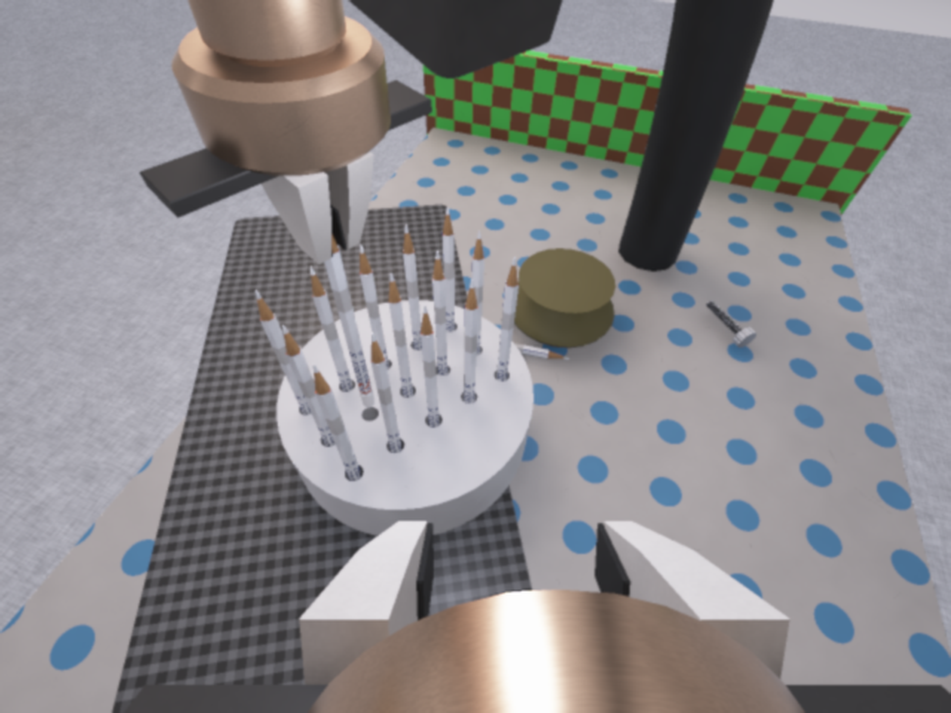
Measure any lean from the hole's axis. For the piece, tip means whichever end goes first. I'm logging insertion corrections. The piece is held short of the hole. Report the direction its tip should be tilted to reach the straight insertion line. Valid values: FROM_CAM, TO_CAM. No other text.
TO_CAM
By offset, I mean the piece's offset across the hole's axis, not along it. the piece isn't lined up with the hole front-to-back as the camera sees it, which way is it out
forward, toward the camera
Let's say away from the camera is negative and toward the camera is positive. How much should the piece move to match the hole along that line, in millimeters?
-2.9 mm
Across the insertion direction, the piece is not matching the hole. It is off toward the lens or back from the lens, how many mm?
Toward the lens, 2.9 mm.
